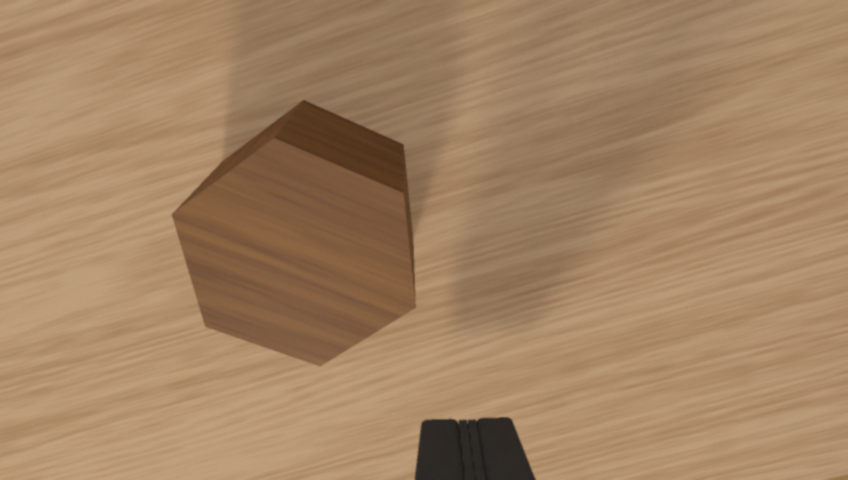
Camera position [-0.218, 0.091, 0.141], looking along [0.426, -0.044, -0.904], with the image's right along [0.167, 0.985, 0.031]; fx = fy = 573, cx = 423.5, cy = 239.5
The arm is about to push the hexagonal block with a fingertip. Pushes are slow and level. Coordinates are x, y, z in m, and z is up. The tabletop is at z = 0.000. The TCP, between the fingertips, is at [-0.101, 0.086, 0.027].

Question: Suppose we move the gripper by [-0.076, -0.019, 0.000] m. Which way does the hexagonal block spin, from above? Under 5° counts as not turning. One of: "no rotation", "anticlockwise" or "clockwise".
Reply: anticlockwise

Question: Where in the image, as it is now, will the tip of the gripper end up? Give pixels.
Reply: [328, 198]
